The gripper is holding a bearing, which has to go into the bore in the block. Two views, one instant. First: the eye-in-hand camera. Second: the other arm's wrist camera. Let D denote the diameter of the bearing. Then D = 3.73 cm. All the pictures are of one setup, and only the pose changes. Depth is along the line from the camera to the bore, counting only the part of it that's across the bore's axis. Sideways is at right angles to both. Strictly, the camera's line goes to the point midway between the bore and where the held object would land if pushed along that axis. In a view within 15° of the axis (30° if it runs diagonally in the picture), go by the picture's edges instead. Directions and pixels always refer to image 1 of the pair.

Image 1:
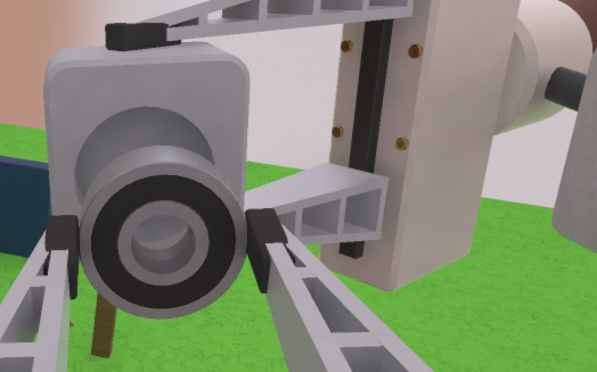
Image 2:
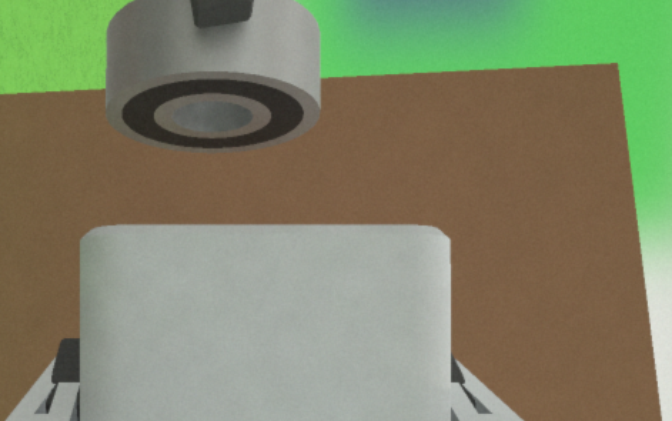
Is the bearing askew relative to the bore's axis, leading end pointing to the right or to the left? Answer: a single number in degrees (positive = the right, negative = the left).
3
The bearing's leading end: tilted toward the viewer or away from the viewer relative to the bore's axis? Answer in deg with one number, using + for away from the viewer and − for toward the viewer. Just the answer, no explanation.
2
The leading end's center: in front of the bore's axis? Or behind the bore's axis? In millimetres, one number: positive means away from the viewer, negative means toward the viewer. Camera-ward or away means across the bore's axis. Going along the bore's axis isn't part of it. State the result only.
4.0
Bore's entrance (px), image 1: (145, 177)
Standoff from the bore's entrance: 23.6 mm

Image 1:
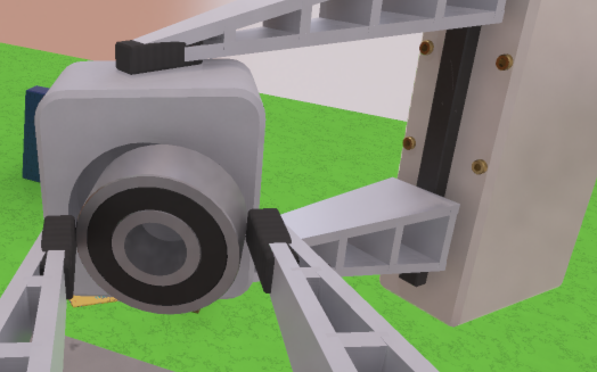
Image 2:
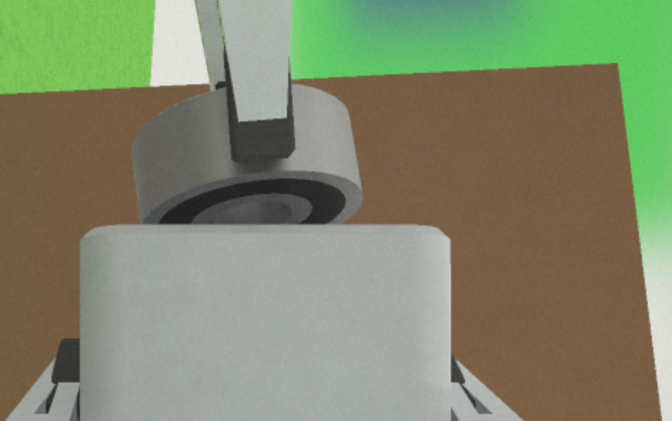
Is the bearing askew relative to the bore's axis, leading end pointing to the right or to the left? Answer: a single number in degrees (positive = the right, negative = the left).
9
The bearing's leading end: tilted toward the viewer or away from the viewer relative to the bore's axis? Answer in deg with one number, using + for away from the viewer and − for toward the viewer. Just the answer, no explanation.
-8
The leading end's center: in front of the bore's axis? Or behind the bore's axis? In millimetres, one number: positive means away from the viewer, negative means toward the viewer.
-3.0
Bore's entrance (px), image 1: (144, 216)
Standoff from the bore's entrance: 4.9 mm
